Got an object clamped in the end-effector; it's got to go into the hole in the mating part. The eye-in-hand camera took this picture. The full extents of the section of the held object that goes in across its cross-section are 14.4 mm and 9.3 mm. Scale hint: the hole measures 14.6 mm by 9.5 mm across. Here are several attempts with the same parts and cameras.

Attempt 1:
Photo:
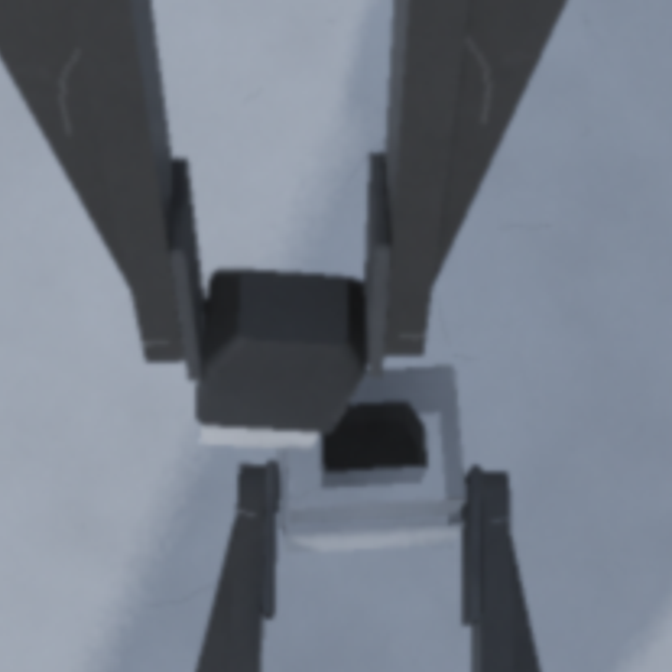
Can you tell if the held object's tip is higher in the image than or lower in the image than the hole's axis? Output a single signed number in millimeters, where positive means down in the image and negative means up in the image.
-1.2

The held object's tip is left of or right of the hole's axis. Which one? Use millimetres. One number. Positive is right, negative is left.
-15.8

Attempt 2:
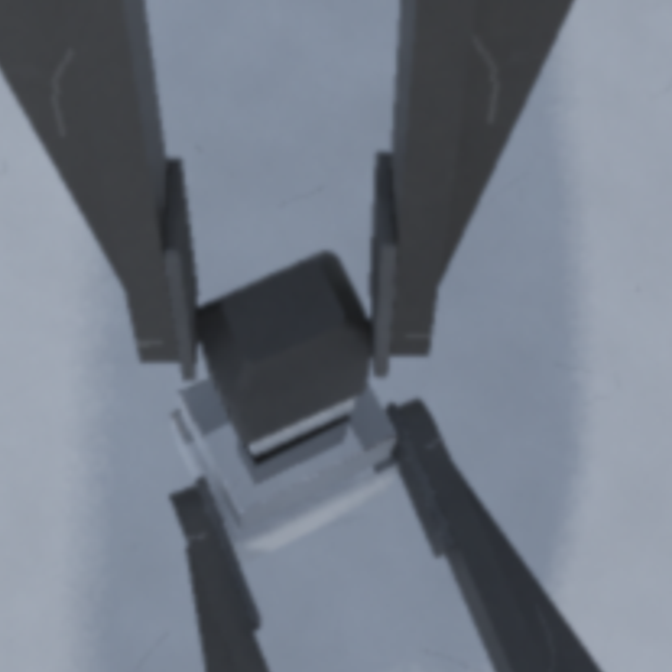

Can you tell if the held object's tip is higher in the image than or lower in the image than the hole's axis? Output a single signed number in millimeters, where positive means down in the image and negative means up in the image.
0.0

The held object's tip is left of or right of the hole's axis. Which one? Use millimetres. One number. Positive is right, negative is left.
0.0

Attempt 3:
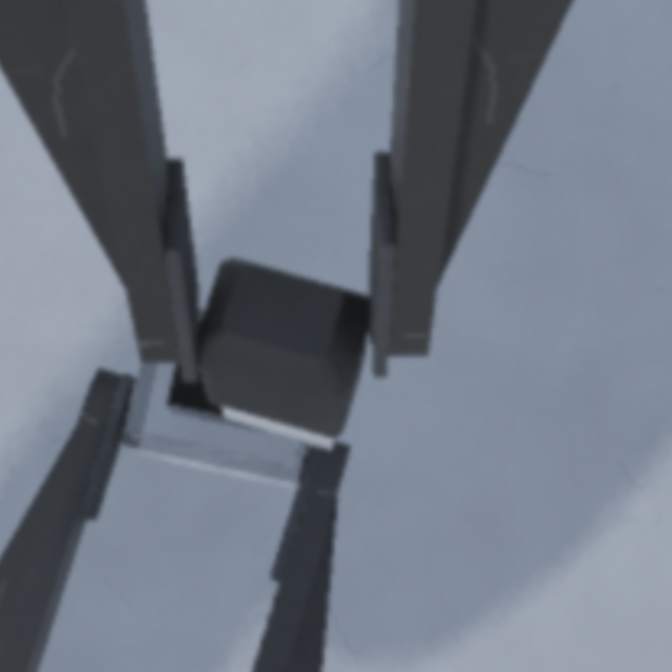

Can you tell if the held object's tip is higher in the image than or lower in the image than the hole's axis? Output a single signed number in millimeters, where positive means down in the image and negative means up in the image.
3.6

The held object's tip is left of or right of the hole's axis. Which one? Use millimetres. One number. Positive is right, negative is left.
8.7

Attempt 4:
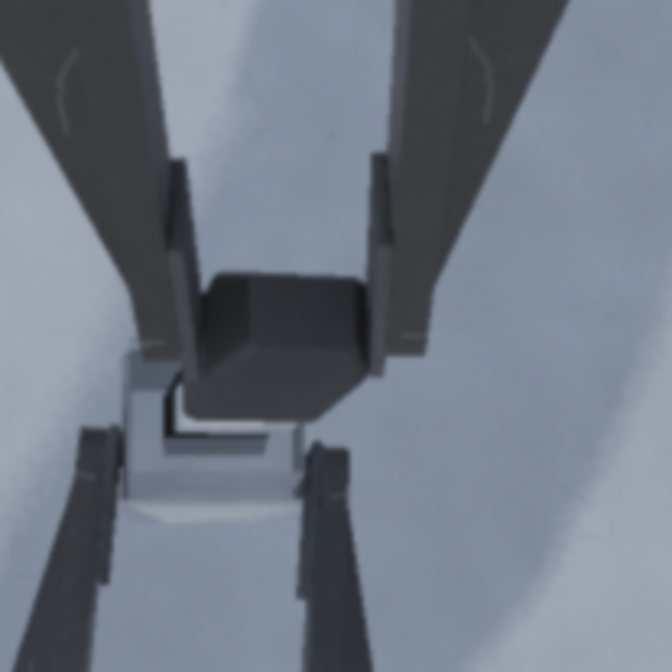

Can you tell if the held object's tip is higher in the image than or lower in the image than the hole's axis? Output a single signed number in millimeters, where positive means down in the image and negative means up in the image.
1.1

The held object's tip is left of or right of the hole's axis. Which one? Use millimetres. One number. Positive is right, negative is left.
2.0

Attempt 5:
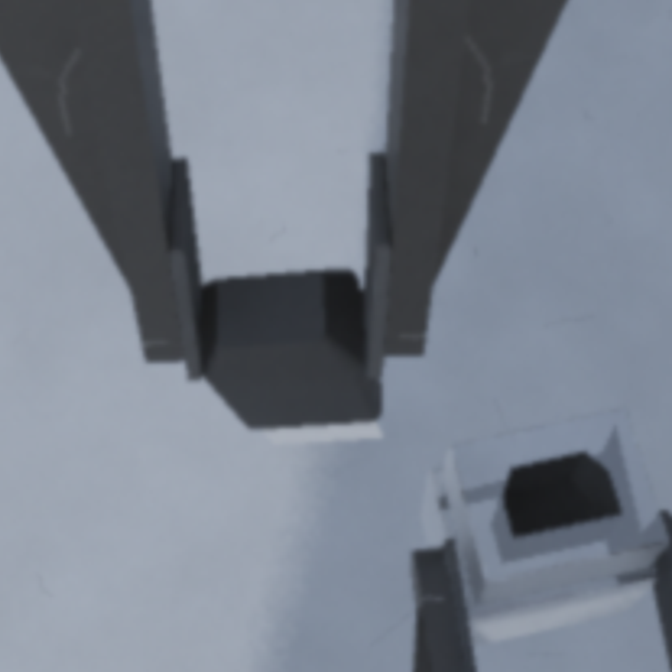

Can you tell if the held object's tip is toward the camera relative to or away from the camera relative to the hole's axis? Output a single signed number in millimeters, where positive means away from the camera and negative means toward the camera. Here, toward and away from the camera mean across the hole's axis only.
4.4

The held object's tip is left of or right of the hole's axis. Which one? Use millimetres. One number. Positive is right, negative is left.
-31.5

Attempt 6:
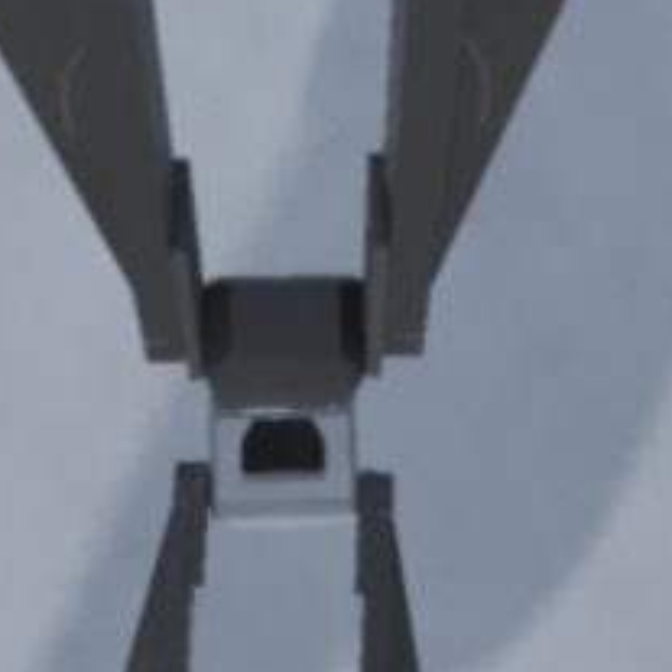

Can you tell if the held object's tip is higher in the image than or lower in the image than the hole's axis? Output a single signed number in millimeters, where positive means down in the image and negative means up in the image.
-1.8

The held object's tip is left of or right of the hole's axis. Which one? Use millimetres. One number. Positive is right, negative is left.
-0.1

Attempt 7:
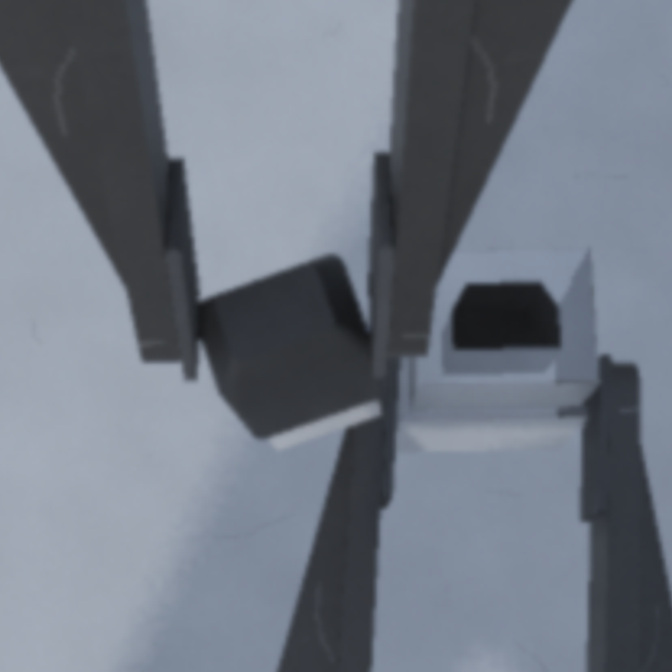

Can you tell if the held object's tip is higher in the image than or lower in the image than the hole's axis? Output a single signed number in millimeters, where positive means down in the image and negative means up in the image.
11.8

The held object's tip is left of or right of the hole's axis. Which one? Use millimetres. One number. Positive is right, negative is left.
-25.2

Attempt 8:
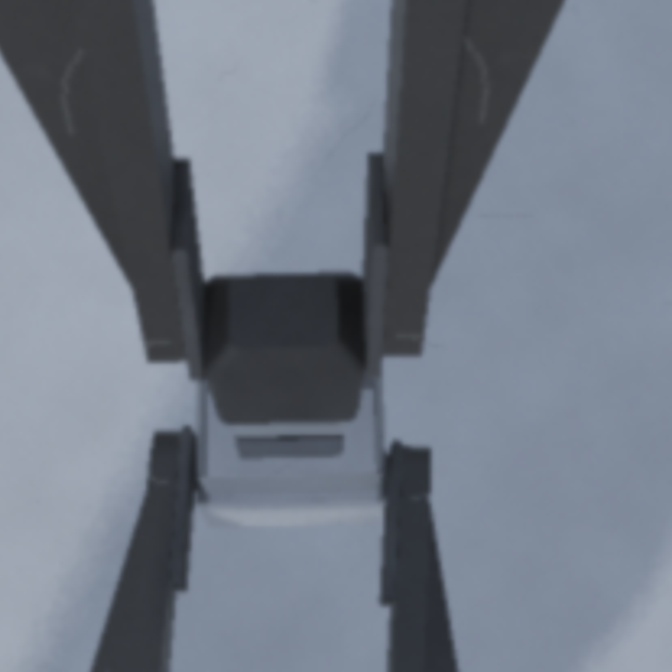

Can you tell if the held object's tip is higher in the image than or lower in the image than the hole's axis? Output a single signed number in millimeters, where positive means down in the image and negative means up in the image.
0.0

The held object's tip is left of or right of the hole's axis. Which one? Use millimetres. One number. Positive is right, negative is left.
0.0
